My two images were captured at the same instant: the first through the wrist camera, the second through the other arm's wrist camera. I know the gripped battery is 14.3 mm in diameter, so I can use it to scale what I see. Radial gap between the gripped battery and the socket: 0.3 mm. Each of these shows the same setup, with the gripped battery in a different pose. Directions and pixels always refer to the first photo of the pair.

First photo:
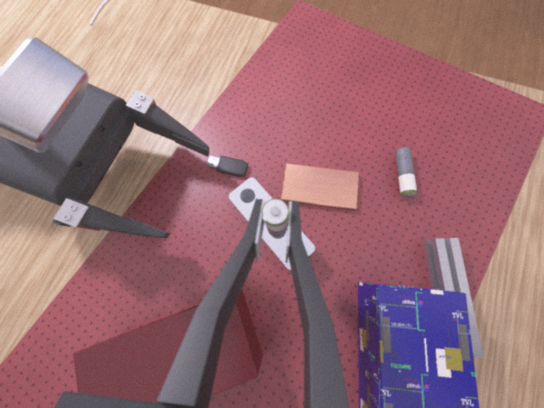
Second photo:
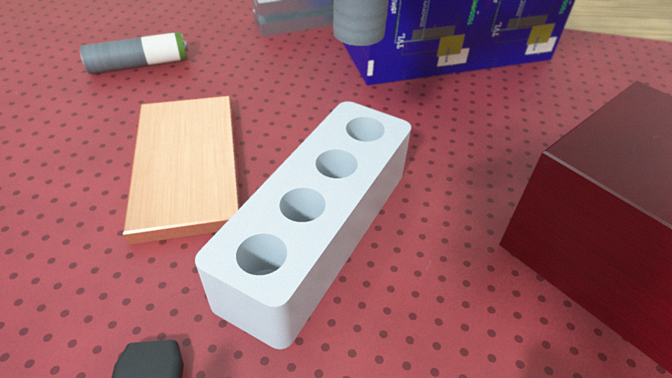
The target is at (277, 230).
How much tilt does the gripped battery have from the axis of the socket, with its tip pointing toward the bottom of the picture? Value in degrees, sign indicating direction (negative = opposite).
0
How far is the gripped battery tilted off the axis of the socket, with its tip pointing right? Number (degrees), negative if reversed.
0
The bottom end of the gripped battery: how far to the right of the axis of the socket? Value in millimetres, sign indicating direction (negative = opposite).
0
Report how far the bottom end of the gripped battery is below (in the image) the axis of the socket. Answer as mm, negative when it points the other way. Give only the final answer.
5
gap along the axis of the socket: 47 mm

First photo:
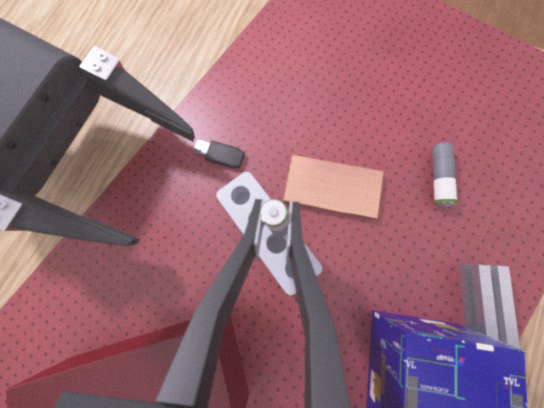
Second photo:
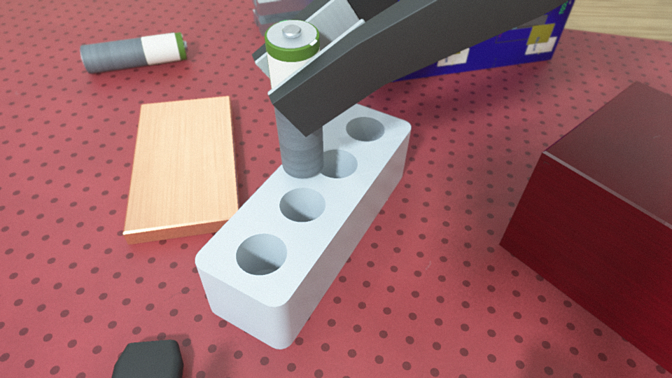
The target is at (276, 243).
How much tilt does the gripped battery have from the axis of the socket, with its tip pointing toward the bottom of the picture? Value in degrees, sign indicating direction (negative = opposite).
3
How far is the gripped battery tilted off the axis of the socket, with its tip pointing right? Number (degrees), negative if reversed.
3
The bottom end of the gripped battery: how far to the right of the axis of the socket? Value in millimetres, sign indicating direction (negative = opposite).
3
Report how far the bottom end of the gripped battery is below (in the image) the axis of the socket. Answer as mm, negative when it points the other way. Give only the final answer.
-11
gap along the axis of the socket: 1 mm

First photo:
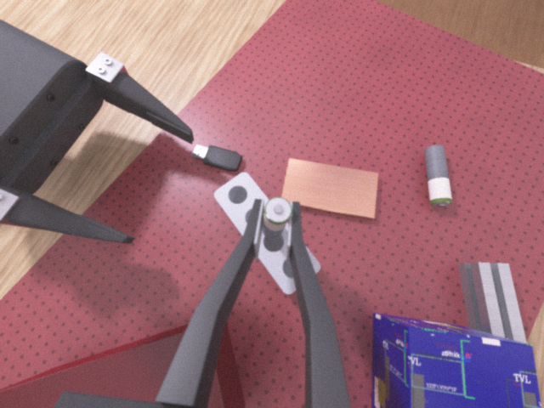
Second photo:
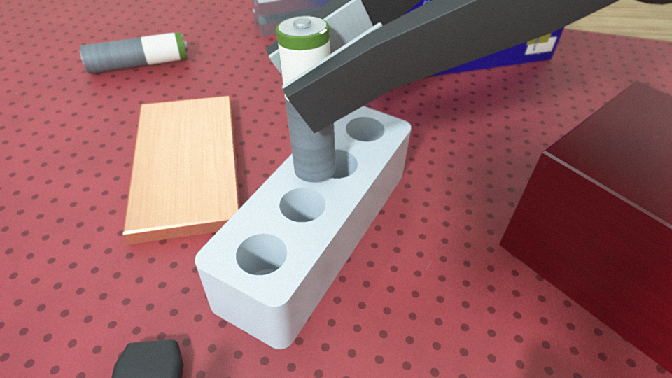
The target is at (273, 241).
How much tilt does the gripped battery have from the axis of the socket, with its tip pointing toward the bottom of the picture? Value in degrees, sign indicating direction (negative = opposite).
2
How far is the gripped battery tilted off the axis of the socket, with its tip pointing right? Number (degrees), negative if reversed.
-6
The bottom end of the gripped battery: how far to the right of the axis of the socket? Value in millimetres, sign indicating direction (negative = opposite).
-1
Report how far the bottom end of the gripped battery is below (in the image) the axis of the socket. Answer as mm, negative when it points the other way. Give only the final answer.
-8
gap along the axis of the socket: 1 mm
